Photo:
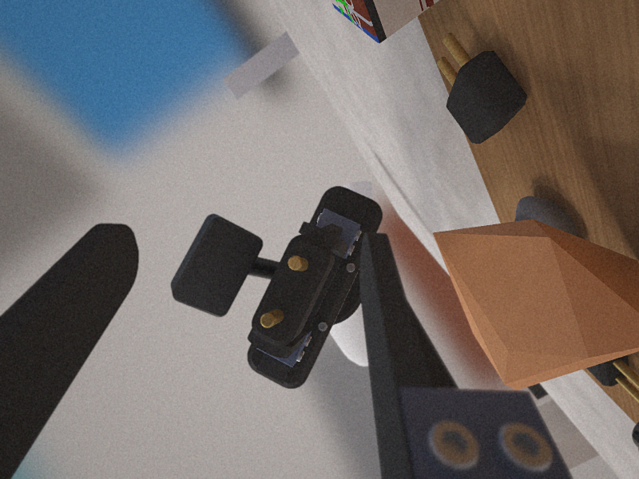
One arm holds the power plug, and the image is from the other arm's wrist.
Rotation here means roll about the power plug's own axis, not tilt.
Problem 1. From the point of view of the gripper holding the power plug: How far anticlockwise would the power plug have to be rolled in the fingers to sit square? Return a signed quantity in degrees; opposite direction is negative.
0.0
